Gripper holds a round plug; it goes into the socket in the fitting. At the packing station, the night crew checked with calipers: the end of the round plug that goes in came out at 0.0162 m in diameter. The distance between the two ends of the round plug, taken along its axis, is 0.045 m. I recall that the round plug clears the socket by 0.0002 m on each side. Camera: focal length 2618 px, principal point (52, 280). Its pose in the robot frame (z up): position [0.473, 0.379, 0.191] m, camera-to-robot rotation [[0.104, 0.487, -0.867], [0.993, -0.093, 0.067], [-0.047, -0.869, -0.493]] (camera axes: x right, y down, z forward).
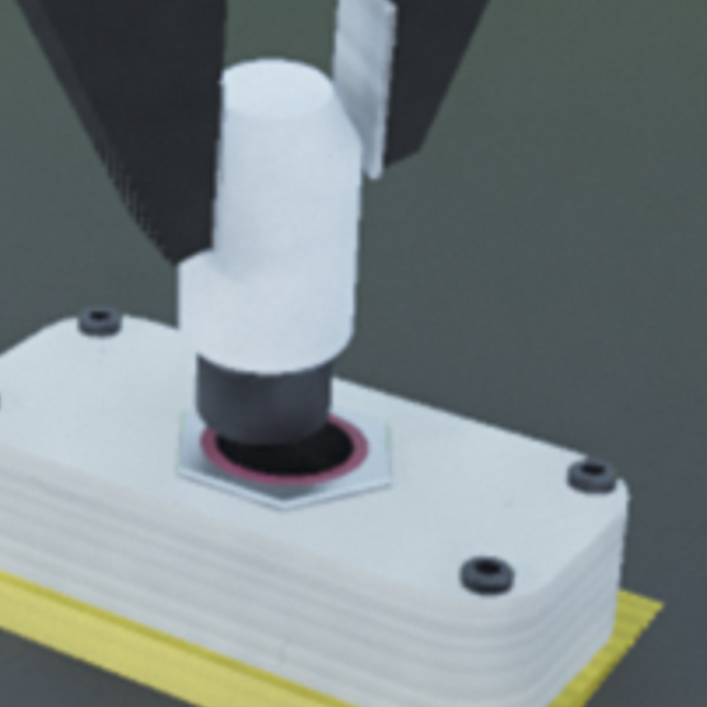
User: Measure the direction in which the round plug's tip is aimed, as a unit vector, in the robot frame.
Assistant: [-0.06, -0.02, -1.00]
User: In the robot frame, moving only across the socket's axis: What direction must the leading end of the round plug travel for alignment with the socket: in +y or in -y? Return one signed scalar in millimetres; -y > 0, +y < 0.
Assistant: -1.9
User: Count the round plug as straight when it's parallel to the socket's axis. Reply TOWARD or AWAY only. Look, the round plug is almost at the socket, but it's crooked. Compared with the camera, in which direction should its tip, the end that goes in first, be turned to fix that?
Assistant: TOWARD
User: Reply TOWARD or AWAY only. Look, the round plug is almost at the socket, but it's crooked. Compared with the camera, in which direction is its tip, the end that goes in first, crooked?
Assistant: AWAY
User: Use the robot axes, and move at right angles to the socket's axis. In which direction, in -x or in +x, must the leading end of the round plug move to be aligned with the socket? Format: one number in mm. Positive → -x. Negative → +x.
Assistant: -4.1
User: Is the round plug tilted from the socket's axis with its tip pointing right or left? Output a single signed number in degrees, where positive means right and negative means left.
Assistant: 0.7
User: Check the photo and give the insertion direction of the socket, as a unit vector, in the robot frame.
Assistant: [0.07, -0.06, -1.00]
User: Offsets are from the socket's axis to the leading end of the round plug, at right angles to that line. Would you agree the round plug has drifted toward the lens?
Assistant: No
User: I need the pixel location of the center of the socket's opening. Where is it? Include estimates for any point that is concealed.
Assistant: (284, 443)
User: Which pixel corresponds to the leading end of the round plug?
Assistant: (262, 421)
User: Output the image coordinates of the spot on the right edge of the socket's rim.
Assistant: (354, 447)
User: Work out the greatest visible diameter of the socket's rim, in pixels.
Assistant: 140 px
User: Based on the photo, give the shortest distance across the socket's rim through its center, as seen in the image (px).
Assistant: 66 px
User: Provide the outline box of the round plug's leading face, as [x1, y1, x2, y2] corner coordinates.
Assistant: [215, 393, 309, 449]
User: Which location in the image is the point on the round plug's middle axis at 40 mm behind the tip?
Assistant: (271, 127)
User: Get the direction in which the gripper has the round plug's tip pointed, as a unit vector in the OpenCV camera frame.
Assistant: [0.02, 0.84, 0.54]
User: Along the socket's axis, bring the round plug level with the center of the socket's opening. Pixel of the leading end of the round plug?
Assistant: (262, 427)
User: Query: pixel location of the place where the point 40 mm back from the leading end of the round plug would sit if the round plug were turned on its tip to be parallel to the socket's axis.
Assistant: (277, 106)
